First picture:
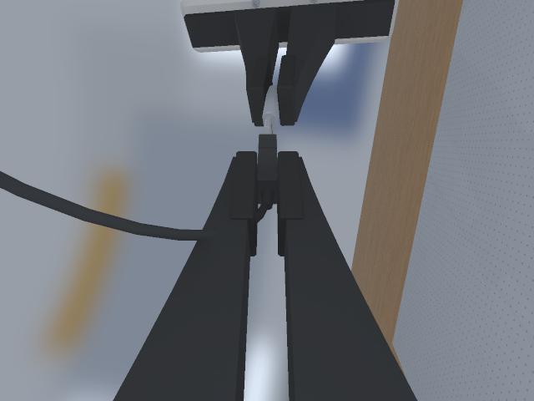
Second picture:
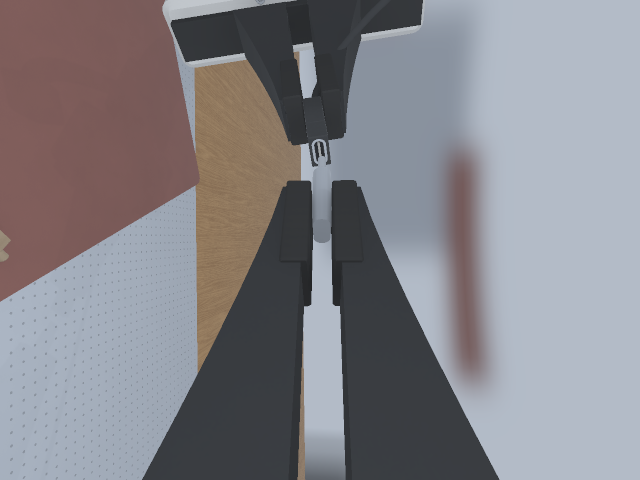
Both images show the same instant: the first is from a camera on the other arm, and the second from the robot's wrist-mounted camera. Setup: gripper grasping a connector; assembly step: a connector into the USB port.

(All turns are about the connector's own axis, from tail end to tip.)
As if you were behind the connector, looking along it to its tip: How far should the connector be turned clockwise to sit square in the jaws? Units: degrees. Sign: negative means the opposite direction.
0

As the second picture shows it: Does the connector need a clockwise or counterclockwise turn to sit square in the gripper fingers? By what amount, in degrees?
0°
